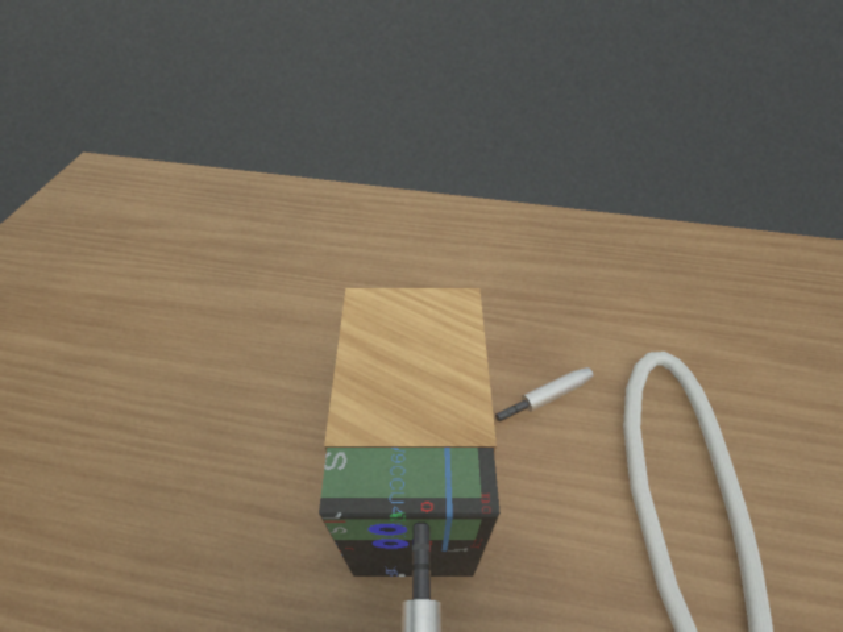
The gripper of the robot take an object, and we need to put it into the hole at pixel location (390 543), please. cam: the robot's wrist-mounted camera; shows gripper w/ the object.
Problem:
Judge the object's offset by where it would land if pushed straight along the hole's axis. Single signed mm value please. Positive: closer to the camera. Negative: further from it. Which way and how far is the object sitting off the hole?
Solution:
25.9
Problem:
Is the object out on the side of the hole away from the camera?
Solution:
No
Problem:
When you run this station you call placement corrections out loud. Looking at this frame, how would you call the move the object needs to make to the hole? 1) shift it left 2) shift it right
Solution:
1
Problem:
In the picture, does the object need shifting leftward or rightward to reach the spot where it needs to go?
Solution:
It needs shifting leftward.
